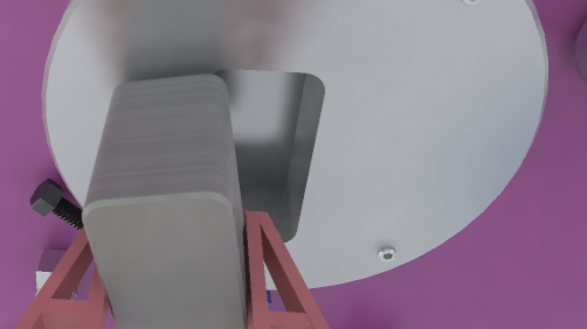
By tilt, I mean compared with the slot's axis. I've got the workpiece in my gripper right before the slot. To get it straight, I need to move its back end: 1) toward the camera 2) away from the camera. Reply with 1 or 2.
2

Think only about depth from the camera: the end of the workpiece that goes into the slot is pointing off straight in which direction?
Away from the camera

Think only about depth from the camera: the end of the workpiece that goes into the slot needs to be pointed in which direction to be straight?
Toward the camera

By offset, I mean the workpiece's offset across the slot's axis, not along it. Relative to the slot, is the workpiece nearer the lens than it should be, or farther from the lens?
Nearer

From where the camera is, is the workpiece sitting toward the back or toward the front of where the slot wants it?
front

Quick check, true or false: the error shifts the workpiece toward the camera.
True

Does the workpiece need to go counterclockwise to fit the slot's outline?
No

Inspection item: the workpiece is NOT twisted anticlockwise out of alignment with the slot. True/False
False

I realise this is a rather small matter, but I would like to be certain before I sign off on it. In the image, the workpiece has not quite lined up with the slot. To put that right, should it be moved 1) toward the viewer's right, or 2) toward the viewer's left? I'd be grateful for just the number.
1

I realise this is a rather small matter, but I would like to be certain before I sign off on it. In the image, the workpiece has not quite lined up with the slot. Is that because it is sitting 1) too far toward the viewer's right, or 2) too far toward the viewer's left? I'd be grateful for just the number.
2

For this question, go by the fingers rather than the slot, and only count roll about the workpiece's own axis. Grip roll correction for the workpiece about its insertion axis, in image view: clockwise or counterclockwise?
clockwise

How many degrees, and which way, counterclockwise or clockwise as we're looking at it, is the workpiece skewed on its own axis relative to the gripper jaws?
10 degrees counterclockwise
